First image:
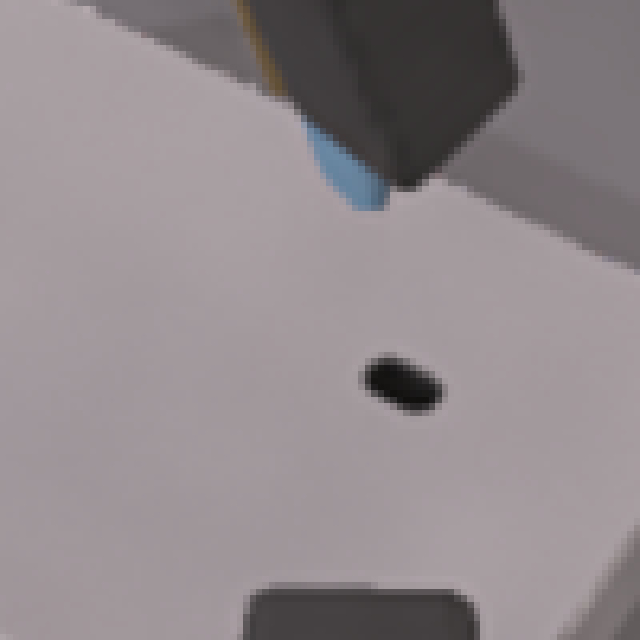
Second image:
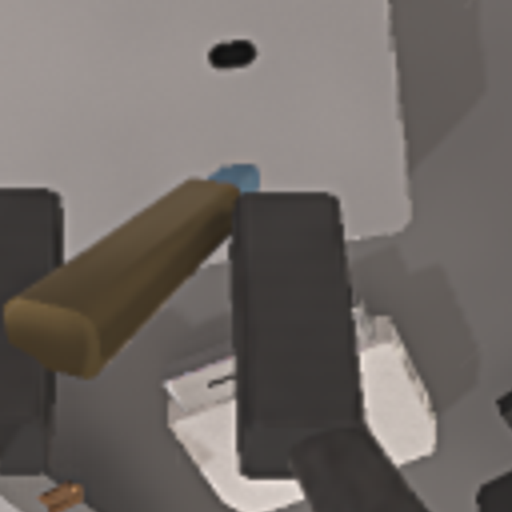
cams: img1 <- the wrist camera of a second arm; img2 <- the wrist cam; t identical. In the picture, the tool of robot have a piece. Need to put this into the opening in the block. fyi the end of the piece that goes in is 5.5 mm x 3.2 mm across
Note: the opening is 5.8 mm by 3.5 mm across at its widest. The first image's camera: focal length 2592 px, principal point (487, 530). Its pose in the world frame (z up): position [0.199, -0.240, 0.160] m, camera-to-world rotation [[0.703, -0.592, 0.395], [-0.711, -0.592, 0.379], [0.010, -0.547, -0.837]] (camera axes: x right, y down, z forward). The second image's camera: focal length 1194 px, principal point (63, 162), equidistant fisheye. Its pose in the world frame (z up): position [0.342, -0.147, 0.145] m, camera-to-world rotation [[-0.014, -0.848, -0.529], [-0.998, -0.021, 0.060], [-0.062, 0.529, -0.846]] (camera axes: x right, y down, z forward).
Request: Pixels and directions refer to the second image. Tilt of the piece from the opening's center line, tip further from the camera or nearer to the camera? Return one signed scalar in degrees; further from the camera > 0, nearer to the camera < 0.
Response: 11.6
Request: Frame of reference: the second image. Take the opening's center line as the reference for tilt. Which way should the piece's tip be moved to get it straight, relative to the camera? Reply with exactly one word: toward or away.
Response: toward
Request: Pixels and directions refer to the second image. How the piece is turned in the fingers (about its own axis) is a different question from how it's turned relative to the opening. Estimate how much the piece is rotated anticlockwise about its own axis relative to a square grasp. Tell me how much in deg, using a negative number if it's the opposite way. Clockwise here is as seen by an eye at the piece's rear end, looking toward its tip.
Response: 7.5
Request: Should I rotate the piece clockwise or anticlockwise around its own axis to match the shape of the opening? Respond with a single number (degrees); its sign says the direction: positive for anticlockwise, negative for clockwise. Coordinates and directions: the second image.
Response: 3.6
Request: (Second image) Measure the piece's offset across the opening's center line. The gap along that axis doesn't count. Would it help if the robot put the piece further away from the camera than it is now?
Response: No
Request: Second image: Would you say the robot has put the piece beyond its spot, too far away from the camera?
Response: Yes
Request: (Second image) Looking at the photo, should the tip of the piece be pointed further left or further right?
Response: It should be pointed further left.
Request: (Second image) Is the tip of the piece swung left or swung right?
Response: It's swung right.
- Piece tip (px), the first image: (371, 206)
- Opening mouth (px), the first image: (402, 384)
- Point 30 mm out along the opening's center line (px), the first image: (394, 97)
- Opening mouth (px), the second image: (232, 55)
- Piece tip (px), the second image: (249, 170)
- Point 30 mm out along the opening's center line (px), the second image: (249, 184)
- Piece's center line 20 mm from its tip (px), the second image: (161, 246)
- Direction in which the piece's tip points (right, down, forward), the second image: [0.56, -0.37, 0.74]
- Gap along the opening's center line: 23 mm
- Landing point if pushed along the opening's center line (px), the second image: (236, 75)
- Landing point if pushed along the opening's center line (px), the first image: (380, 413)
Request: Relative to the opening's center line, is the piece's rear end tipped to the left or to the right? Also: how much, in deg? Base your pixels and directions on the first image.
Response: Hard to tell from this view: probably between 28.0° left and 5.0° right. A closer look or another angle would help.
